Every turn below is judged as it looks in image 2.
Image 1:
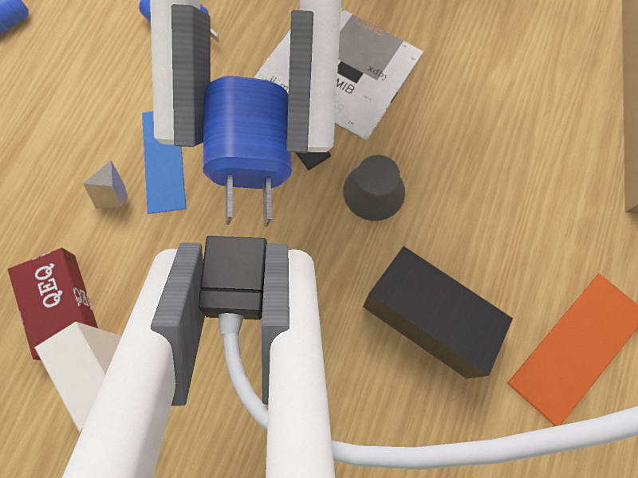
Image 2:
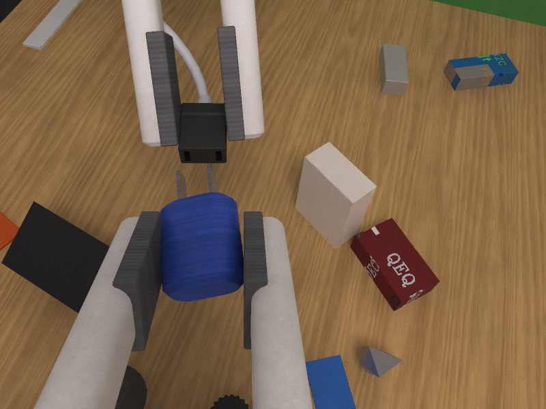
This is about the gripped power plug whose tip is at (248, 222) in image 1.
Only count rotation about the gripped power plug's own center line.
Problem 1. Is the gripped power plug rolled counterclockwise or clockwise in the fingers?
Counterclockwise
